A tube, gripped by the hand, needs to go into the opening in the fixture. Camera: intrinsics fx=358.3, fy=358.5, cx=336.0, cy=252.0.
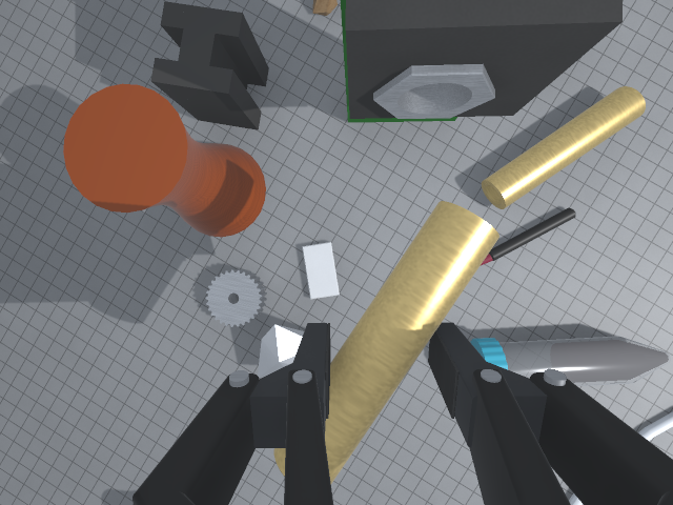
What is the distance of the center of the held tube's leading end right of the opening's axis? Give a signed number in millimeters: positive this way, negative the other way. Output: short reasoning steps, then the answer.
Leading end at (467, 220), opening at (433, 99)
Gap along the axis ≈ 40.4 mm
Pushed straight in, it lands at (468, 93)
Its miss has a component of 34.6 px right
Scale that way ≈ 3.24 px/mm
Offset = 34.6 / 3.24 = 10.7 mm
So: 10.7
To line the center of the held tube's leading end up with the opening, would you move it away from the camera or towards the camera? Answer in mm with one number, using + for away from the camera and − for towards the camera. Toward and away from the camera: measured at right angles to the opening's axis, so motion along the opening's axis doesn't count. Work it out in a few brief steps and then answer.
Leading end at (467, 220), opening at (433, 99)
Gap along the axis ≈ 40.4 mm
Pushed straight in, it lands at (468, 93)
Its miss has a component of 2.1 px towards the camera
Scale that way ≈ 1.26 px/mm
Offset = 2.1 / 1.26 = 1.7 mm
So: 1.7
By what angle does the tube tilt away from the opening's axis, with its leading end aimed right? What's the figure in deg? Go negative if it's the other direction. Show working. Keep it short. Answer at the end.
Leading end at (467, 220)
50 mm back along its center line: (380, 348)
If it were straight, that would be at (467, 376)
The difference has a component of 85.6 px left
At about 3.2 px/mm, that's 85.6 / 3.2 = 26.7 mm
Its rear end leans asin(26.7 / 50) = 32° that way, so its leading end points right
So: 32
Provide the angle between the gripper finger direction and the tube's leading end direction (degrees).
78 degrees
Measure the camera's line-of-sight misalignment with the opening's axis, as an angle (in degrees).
68 degrees
